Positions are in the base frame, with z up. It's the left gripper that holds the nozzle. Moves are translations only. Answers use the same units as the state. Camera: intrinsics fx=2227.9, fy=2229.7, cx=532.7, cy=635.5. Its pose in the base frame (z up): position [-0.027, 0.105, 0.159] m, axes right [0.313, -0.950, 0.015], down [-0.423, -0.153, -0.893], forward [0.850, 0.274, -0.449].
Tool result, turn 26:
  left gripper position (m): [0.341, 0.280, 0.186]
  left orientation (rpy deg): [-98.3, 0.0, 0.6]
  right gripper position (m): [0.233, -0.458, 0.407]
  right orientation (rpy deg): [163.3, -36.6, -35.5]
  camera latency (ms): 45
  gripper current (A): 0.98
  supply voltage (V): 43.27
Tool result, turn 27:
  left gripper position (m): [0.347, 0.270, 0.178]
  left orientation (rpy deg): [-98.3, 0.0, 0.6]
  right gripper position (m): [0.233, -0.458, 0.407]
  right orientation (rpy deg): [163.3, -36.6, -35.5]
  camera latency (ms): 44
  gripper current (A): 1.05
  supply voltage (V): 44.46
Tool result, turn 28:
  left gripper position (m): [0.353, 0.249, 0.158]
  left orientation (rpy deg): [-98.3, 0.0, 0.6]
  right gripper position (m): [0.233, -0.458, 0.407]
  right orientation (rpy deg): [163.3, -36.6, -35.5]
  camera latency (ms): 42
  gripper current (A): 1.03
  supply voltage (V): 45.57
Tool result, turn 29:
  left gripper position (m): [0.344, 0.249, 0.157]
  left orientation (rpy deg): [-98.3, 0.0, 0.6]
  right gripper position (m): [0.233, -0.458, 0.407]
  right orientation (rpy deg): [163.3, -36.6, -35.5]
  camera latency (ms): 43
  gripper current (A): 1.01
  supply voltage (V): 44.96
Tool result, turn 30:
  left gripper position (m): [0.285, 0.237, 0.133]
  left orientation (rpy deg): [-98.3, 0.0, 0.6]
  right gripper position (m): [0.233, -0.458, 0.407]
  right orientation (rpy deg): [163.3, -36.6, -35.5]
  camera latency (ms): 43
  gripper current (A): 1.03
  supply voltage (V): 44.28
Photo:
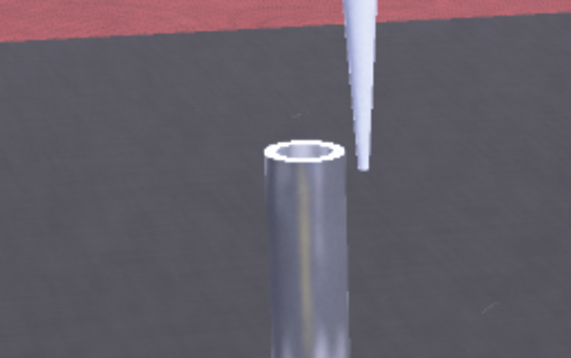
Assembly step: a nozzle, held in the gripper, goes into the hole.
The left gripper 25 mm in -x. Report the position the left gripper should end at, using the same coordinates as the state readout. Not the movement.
[0.260, 0.237, 0.133]

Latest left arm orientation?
[-98.3, 0.0, 0.6]
